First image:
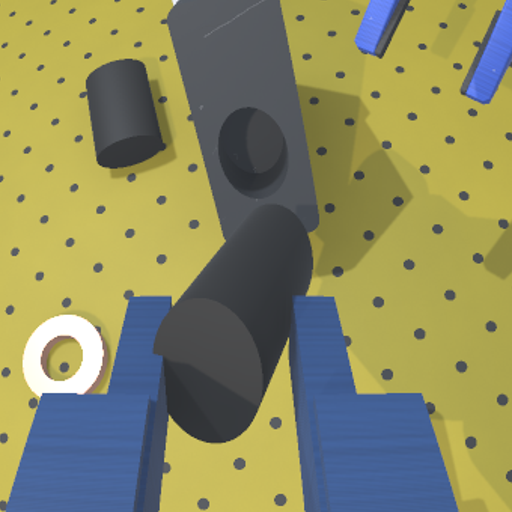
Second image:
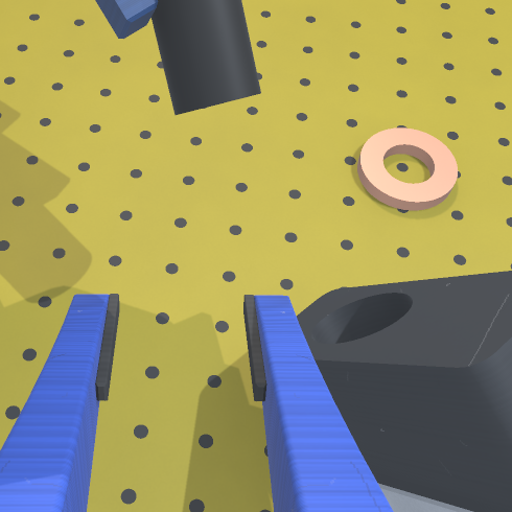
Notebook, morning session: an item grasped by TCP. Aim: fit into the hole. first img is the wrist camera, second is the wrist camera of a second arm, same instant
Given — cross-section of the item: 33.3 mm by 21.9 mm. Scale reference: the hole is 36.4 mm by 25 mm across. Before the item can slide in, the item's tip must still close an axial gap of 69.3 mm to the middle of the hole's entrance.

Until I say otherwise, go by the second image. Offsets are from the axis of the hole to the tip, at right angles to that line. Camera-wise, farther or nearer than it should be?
Farther
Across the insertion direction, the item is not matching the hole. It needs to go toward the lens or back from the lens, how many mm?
Toward the lens, 3.2 mm.
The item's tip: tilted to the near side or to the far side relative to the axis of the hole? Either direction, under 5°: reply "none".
none
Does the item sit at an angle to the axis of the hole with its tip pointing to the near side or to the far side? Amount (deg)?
1° to the far side
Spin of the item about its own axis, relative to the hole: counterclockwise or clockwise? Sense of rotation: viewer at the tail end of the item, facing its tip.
clockwise
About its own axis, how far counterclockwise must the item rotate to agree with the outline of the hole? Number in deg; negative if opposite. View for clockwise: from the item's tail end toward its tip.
12
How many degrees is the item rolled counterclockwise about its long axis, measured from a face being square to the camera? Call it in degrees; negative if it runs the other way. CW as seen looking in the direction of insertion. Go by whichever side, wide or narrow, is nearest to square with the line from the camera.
18
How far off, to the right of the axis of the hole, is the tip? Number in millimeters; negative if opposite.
-4.0
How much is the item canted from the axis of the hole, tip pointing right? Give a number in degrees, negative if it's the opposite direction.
-18
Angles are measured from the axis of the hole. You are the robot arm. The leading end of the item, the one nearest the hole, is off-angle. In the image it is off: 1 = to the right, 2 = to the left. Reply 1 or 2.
2
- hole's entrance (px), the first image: (253, 154)
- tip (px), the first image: (271, 263)
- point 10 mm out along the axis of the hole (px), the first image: (254, 164)
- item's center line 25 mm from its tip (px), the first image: (246, 306)
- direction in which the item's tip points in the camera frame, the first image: [0.29, -0.49, 0.82]
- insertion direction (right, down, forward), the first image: [0.00, -0.61, 0.79]
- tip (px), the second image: (217, 104)
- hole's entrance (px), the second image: (359, 317)
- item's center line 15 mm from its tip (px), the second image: (203, 46)
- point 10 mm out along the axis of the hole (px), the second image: (341, 287)
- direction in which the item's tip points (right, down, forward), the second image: [0.24, 0.94, 0.25]
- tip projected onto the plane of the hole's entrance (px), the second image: (344, 321)
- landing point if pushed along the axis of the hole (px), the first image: (260, 165)
